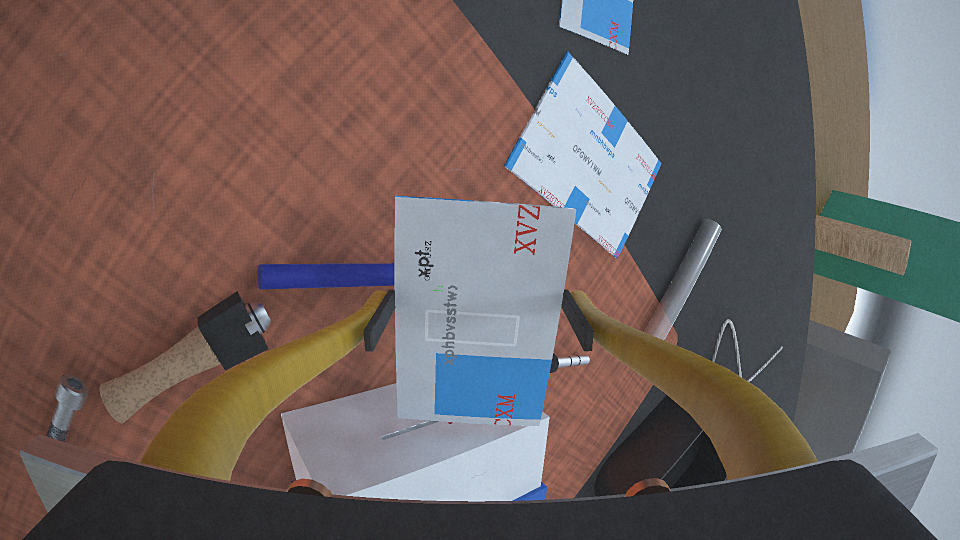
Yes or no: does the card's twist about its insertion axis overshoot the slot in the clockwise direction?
Yes

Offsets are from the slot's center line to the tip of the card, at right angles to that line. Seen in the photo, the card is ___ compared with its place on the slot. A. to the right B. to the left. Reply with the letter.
A

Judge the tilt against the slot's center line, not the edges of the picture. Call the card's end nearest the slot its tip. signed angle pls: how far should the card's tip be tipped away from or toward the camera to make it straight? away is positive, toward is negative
-7°

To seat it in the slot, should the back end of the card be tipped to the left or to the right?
left

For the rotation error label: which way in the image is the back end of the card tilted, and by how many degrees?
Right, 2°

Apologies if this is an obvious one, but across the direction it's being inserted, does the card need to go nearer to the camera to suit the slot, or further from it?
further

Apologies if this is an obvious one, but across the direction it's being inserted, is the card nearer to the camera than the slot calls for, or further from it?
nearer
